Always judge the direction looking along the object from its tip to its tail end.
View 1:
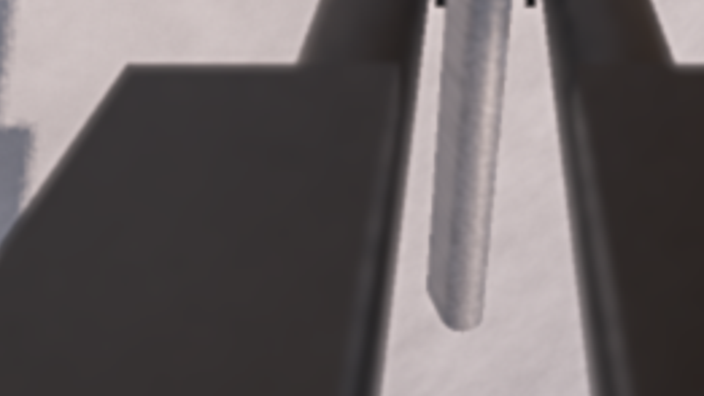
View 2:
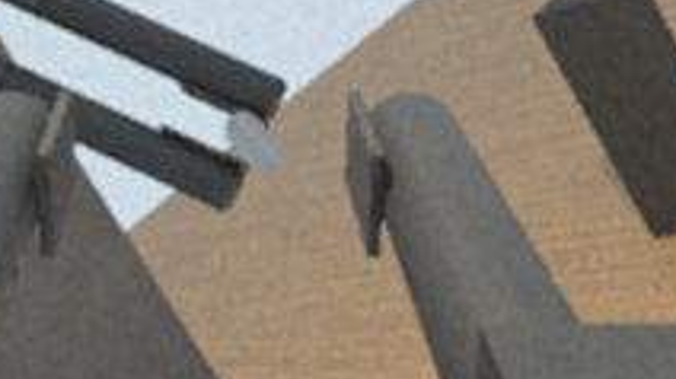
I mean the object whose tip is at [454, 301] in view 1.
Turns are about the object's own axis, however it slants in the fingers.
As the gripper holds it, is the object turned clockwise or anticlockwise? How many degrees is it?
Clockwise, 23°
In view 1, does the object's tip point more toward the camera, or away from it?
Away
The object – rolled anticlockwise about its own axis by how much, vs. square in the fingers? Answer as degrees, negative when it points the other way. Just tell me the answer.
-23
